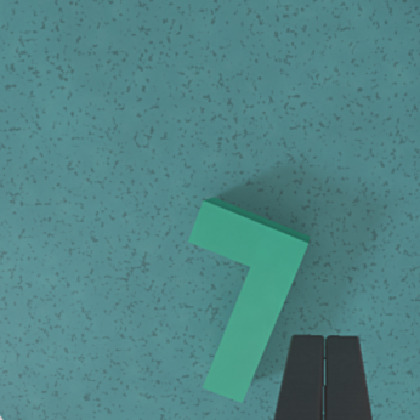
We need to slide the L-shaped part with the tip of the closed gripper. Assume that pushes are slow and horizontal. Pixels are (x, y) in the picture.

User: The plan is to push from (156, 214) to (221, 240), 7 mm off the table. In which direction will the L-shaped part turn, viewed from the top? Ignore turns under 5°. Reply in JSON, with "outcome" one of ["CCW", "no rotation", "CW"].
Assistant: {"outcome": "CW"}
